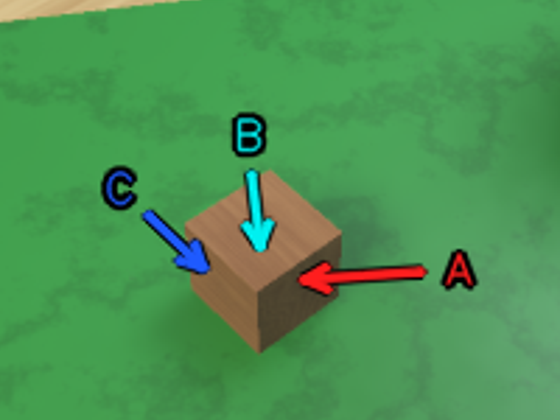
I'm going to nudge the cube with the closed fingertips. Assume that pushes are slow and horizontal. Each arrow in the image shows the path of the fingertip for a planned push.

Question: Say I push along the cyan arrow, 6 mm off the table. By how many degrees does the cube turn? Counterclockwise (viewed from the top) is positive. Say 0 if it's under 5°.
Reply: -11
